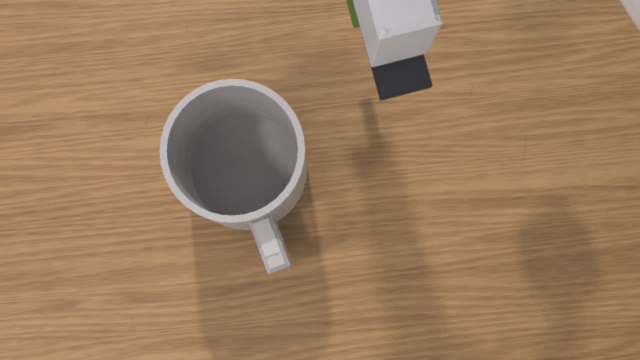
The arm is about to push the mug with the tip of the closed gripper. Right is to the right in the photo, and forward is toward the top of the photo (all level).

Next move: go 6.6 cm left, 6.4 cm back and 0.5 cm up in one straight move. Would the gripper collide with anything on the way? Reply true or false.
true
